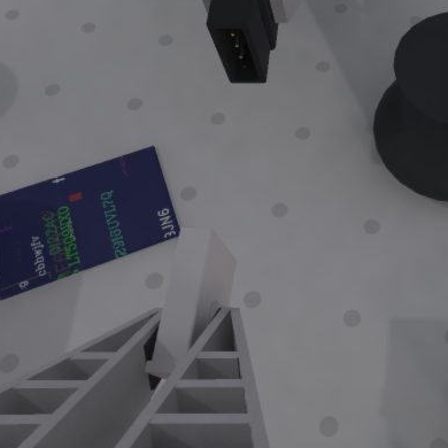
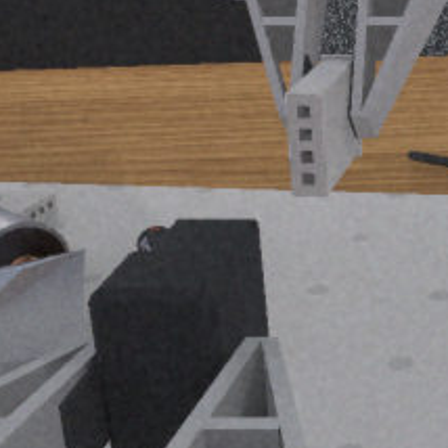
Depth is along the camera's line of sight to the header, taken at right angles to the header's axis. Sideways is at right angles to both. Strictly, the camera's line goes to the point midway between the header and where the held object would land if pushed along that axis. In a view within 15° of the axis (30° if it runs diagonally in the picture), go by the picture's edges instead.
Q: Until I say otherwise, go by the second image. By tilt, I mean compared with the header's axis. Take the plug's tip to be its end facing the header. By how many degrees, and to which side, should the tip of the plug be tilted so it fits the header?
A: 3° to the right

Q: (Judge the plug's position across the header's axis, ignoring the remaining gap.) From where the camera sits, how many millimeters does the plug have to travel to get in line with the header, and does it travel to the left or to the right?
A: 3 mm, to the right

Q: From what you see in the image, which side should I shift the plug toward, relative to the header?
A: The right

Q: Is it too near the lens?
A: Yes

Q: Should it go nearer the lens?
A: No

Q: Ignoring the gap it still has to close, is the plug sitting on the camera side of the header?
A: Yes
